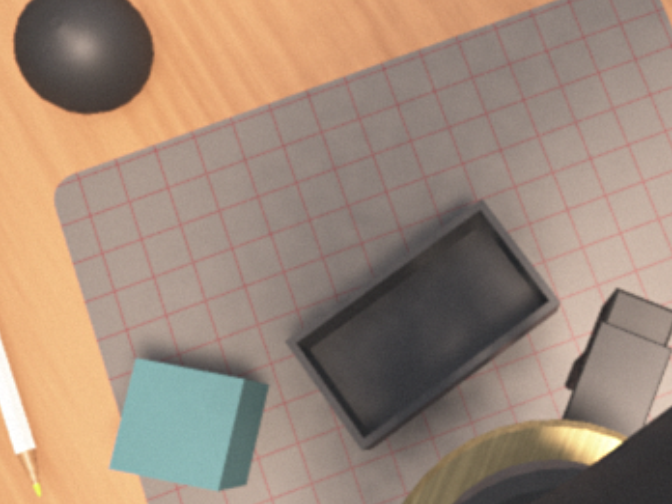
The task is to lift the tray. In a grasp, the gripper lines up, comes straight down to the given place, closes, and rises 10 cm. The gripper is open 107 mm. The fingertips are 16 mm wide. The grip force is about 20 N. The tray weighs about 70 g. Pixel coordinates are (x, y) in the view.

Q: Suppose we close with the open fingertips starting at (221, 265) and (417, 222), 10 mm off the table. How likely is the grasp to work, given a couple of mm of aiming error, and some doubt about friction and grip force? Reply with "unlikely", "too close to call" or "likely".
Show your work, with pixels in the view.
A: Way in: clear.
Between the pads: nothing. They close 10 mm to the side of it.
Answer: unlikely
